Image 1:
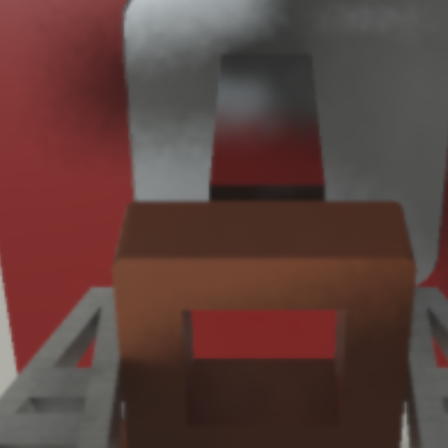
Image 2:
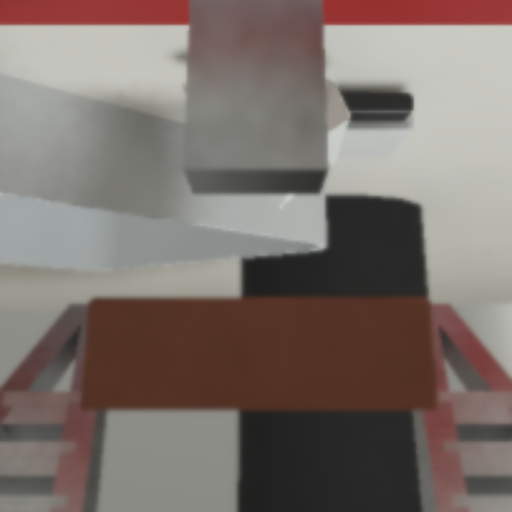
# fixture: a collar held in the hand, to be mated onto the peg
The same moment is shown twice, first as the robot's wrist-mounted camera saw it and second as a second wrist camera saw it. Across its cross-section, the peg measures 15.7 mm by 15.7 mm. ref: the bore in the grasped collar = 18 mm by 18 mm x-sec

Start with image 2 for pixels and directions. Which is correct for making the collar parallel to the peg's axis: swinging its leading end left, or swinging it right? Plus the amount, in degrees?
0°
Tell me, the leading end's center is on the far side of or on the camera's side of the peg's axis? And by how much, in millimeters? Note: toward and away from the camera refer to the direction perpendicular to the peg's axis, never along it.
0.3 mm to the far side
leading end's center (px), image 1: [264, 305]
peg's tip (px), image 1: [267, 231]
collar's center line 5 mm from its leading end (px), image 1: [264, 338]
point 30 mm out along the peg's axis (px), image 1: [267, 433]
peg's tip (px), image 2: [256, 182]
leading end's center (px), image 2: [259, 306]
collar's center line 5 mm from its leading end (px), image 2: [259, 357]
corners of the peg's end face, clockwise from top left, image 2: [183, 169], [328, 169], [320, 194], [193, 194]
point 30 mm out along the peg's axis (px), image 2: [255, 485]
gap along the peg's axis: 13.3 mm
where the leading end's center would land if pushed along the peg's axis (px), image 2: [259, 183]
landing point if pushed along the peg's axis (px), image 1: [264, 229]
